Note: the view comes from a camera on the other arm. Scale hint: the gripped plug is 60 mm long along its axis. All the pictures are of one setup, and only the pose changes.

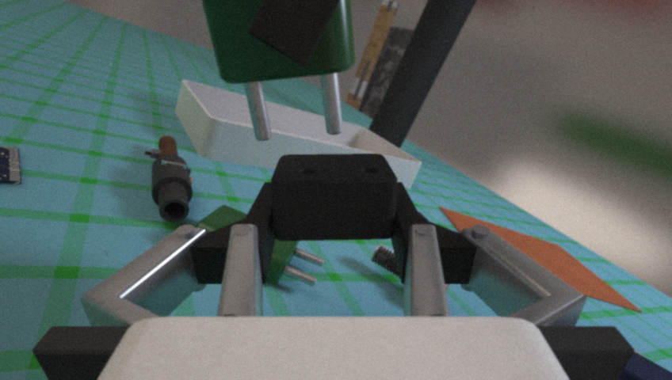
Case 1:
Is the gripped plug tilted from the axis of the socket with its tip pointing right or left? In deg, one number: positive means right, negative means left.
6
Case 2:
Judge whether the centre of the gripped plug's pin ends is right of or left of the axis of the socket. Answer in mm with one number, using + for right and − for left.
-11.1
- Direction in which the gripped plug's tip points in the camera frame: [0.11, 0.89, 0.45]

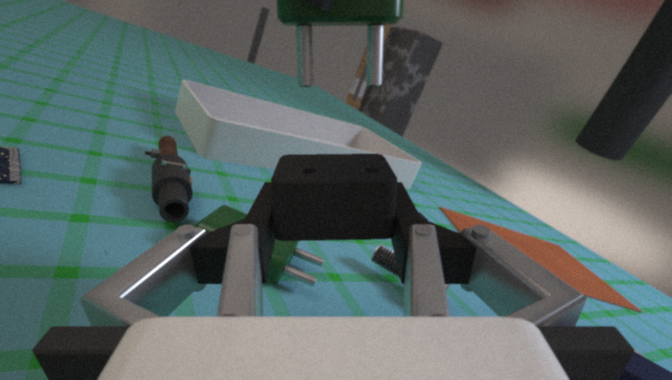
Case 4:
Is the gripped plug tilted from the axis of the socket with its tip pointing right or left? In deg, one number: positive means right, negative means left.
0
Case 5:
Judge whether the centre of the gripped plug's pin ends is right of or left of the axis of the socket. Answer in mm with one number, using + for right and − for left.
0.2
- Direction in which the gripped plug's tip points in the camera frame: [0.01, 0.94, 0.35]

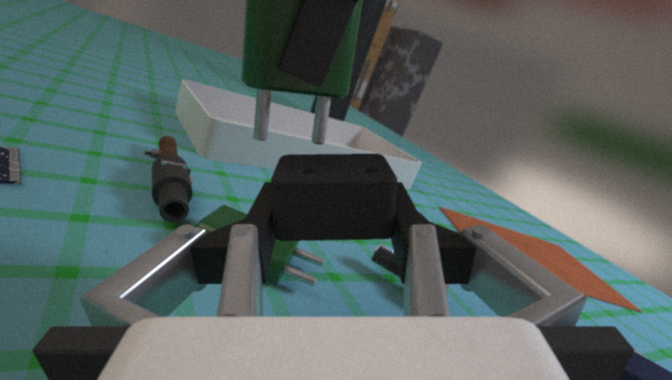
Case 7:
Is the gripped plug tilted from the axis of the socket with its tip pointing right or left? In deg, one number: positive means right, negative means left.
-9
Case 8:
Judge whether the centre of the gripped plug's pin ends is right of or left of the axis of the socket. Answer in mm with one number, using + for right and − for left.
-15.1
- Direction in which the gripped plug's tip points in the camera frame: [-0.15, 0.93, 0.34]

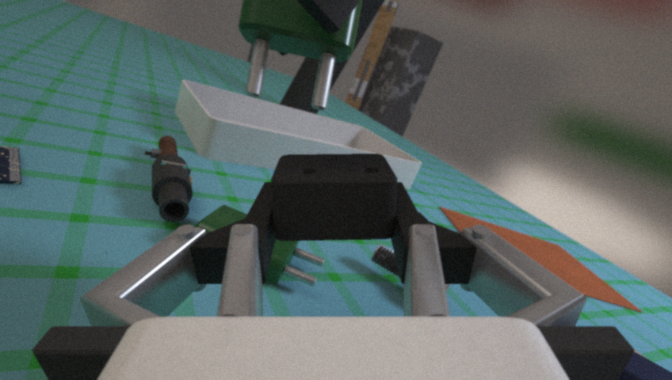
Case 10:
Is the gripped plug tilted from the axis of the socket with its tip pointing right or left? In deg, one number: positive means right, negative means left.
-12
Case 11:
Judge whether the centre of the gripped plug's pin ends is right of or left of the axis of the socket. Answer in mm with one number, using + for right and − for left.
-15.2
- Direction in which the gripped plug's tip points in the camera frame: [-0.18, 0.98, 0.02]

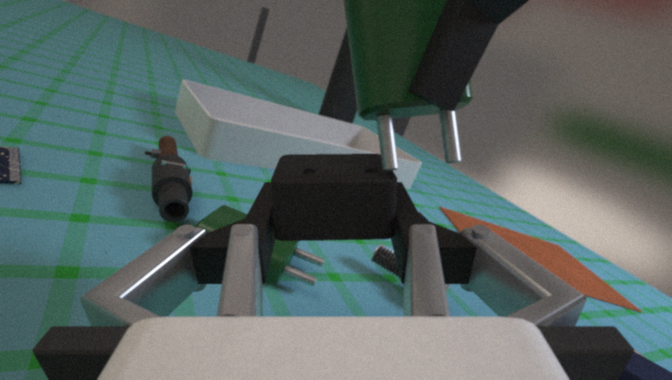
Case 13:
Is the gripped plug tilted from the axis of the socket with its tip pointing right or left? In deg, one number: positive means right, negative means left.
10
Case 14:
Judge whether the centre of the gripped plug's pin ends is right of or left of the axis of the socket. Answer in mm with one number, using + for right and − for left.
24.3
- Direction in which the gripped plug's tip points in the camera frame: [0.13, 0.99, -0.01]

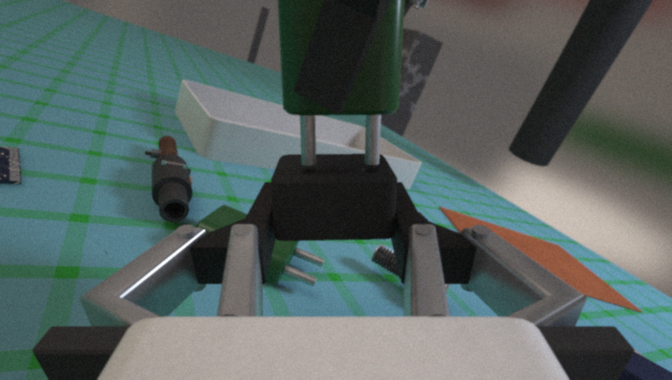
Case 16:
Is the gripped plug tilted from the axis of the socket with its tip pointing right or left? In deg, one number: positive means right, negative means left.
0
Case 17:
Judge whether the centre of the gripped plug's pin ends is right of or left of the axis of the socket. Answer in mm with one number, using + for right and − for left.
0.4
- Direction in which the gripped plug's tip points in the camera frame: [0.00, 0.94, 0.34]

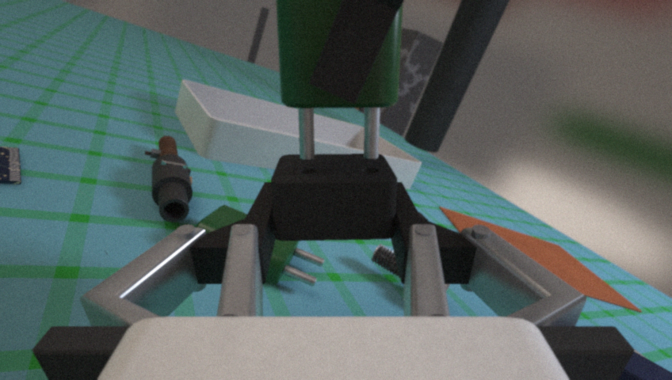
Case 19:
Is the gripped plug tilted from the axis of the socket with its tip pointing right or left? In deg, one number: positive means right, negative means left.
0
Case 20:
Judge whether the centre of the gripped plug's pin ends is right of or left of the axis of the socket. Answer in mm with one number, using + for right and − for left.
0.0
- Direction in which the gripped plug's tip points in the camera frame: [0.00, 0.94, 0.34]

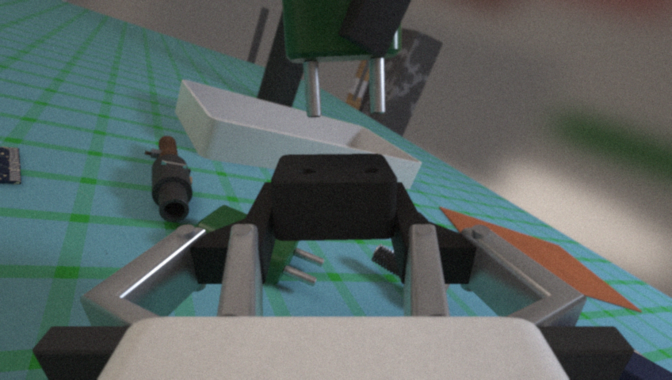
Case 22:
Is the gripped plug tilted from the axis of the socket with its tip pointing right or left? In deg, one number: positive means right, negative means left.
3
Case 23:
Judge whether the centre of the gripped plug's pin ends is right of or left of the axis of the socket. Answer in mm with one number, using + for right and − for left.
2.0
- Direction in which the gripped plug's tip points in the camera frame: [0.05, 0.97, 0.23]
